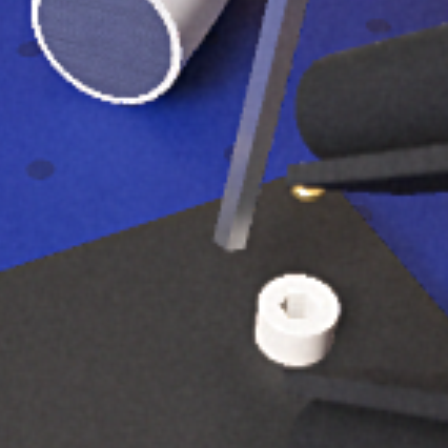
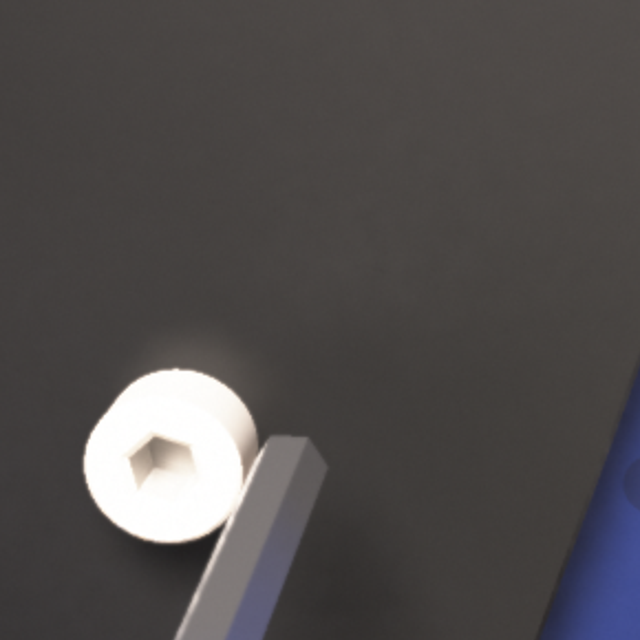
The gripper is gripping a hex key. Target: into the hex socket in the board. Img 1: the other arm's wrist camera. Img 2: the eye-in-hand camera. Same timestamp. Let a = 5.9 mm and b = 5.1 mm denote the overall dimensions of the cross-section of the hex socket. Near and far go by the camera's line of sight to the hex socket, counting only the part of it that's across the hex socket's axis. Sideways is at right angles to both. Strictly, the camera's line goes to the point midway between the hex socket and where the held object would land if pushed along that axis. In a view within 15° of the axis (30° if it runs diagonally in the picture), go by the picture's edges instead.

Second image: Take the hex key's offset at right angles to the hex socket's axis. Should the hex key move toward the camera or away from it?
away

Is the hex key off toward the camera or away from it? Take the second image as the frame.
toward

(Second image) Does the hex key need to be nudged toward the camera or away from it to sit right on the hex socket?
Away from it

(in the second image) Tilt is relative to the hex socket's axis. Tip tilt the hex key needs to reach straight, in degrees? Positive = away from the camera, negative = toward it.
+8°

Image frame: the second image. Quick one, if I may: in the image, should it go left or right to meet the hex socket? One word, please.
left

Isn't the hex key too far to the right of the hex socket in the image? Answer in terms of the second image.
Yes

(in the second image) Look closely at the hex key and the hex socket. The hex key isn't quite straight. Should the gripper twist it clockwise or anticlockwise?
clockwise

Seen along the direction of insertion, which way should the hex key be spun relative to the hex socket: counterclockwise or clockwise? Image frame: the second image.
It should be spun clockwise.

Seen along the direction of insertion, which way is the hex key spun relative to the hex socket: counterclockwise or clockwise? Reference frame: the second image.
It's spun counterclockwise.
